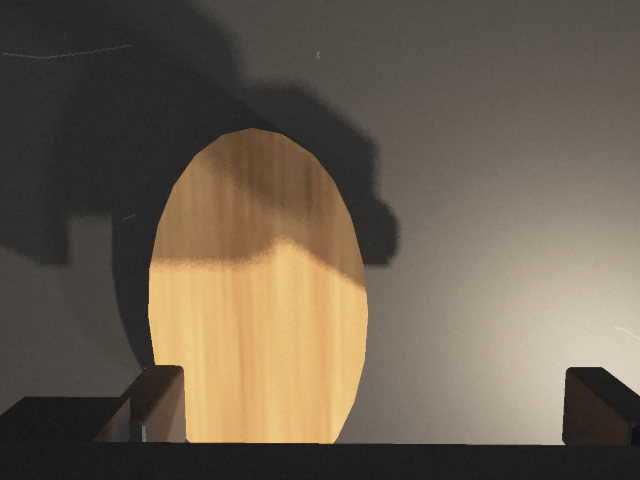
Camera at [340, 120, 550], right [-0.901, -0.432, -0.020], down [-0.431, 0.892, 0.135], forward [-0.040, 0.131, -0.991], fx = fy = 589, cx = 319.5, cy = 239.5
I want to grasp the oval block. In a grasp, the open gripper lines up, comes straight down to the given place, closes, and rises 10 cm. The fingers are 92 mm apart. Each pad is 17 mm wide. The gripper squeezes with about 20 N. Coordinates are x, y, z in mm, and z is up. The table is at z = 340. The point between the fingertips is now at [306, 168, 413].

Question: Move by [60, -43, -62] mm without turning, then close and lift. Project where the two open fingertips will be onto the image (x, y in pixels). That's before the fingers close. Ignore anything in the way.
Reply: [119, 143] and [392, 141]

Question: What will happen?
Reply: It slips out as the fingers close.

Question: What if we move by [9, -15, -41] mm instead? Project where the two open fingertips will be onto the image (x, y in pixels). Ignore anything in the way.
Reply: [209, 294] and [507, 295]
